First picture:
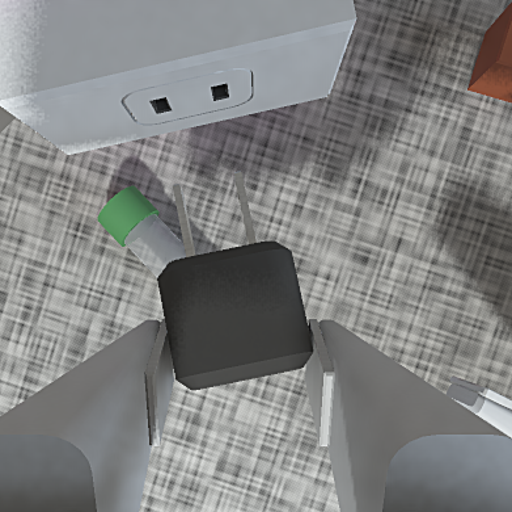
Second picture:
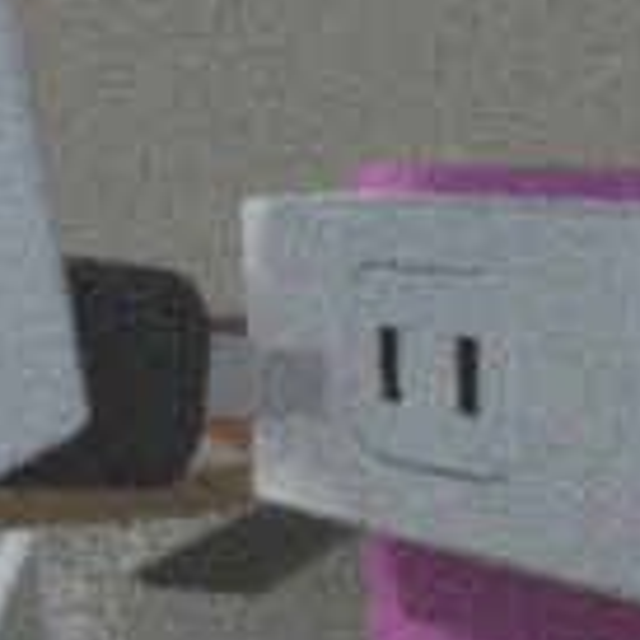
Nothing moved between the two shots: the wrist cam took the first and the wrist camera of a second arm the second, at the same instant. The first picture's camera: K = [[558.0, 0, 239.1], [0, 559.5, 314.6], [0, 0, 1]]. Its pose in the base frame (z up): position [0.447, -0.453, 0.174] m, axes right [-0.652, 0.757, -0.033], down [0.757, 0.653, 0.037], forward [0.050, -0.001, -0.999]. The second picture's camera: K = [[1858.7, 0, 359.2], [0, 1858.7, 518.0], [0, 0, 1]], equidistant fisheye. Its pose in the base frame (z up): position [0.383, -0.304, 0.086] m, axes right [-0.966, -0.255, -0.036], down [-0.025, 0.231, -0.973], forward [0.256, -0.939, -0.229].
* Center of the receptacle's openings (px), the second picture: (427, 370)
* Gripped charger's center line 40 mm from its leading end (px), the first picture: (246, 373)
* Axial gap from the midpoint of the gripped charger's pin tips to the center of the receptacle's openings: 18 mm
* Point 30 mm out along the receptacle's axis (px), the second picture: (184, 408)
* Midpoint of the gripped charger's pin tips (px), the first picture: (208, 182)
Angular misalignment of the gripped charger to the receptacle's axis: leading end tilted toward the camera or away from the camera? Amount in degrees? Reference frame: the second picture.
Away, 2°
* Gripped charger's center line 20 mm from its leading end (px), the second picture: (110, 368)
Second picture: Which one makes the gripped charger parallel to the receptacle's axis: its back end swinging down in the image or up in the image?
Down
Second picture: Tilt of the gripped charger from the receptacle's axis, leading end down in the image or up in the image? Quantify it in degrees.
Down, 9°
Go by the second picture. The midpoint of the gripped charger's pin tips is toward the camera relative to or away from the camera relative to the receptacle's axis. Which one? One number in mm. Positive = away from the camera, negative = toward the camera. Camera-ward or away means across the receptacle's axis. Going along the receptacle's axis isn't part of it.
0
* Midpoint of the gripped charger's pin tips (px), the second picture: (286, 376)
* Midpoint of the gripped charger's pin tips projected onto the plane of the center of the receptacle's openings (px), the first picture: (189, 96)
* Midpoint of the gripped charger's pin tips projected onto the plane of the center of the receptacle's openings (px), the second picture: (427, 355)
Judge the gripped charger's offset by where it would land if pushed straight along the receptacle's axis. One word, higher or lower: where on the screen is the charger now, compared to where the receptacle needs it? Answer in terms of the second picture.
higher
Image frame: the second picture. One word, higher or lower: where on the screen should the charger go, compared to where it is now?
lower
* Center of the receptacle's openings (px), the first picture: (190, 99)
